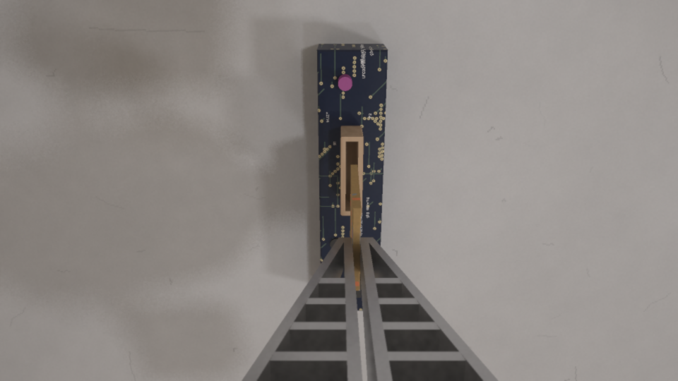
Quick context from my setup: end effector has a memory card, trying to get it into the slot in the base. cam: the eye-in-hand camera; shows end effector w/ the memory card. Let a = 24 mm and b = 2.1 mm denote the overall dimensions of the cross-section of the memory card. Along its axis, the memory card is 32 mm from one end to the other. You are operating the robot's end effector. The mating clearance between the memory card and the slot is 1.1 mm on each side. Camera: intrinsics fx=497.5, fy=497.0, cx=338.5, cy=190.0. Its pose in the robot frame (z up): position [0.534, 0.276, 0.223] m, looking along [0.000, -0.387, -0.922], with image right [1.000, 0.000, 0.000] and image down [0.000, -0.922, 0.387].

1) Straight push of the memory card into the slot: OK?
Yes. It's lined up and straight, so guide it straight in.
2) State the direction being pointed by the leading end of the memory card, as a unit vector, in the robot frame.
[0.01, 0.00, -1.00]
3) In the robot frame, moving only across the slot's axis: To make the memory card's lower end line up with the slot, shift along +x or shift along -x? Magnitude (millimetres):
0.1 mm -x
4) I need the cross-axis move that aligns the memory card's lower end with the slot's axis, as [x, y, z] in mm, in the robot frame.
[-0.1, 0.0, 0.0]
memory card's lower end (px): [353, 200]
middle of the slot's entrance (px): [351, 177]
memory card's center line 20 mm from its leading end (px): [355, 229]
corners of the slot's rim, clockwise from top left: [345, 141], [358, 141], [357, 211], [345, 211]
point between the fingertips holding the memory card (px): [355, 249]
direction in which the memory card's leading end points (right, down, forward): [0.01, -0.38, 0.92]
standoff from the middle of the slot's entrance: 20.0 mm
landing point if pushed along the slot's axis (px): [352, 177]
